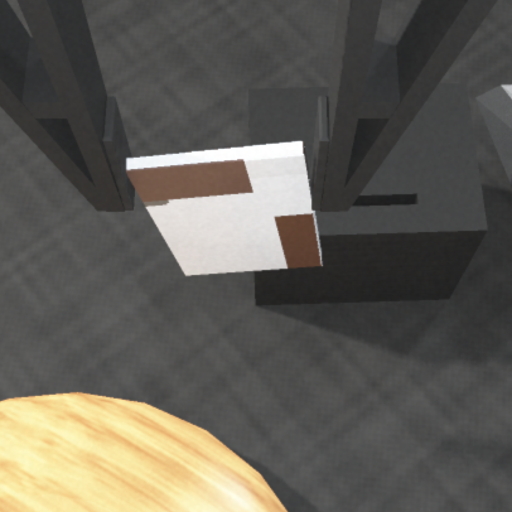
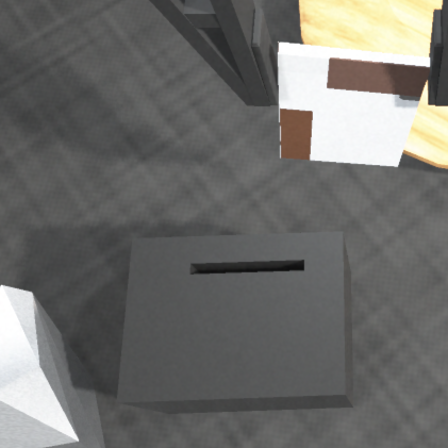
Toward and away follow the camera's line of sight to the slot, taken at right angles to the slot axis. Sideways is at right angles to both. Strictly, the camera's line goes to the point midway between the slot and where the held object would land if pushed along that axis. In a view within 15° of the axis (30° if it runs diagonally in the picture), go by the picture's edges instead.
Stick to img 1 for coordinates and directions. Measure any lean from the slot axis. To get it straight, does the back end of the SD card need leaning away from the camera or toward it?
Away from the camera
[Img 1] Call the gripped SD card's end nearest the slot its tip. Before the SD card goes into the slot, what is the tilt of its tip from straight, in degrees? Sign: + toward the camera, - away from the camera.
-3.0°
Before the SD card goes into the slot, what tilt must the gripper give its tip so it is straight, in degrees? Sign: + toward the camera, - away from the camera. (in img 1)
+3.0°
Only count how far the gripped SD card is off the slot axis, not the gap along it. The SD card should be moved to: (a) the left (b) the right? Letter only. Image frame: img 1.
b
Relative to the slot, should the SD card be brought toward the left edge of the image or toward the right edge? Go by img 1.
It should be brought toward the right edge.
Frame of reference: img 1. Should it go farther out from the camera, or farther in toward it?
Farther out from the camera, 22 mm.
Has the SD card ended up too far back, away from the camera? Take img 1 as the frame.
No
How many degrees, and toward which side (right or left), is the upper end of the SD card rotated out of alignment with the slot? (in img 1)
8.4° to the left
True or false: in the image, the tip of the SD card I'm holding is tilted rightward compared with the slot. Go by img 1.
True
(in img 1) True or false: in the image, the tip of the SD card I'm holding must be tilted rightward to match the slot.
False
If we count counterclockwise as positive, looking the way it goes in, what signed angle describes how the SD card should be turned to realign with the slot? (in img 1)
2.0°
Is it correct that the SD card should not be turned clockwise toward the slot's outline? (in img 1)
Yes
